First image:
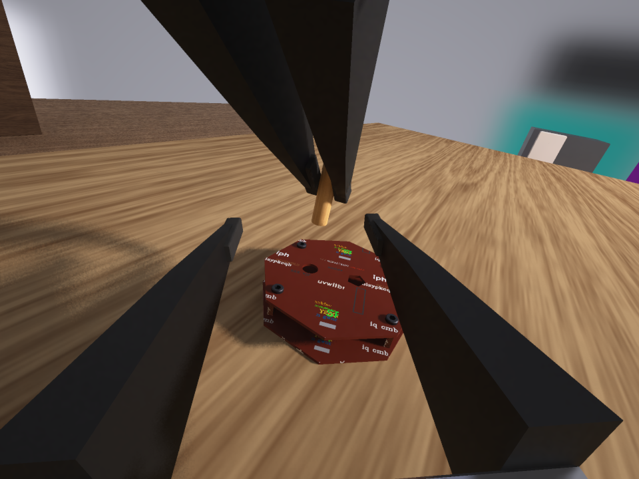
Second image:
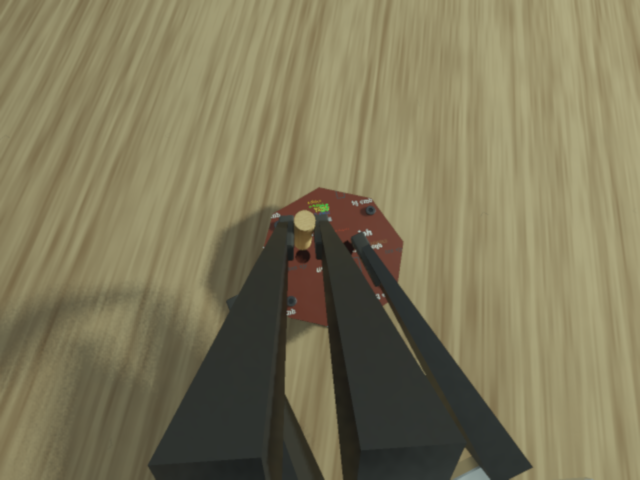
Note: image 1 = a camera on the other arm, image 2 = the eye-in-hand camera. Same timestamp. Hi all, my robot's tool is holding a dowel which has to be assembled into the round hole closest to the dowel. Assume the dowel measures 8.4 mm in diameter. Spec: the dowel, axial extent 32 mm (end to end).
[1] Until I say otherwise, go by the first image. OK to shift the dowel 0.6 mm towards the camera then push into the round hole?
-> No. Swing the dowel's rear end 2° left, pivoting on its tip. Then make that move, and guide it straight in.
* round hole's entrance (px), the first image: (310, 268)
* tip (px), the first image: (319, 222)
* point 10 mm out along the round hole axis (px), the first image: (312, 253)
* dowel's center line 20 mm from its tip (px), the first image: (327, 186)
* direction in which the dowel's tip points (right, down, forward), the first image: [-0.20, 0.84, 0.50]
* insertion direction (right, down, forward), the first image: [-0.16, 0.86, 0.49]
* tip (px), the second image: (302, 241)
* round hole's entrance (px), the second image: (302, 256)
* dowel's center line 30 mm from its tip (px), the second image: (304, 222)
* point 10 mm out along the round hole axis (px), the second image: (302, 252)
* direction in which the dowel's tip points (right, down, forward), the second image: [-0.08, 0.27, 0.96]
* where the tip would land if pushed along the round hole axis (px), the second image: (303, 254)
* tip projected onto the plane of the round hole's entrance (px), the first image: (311, 267)
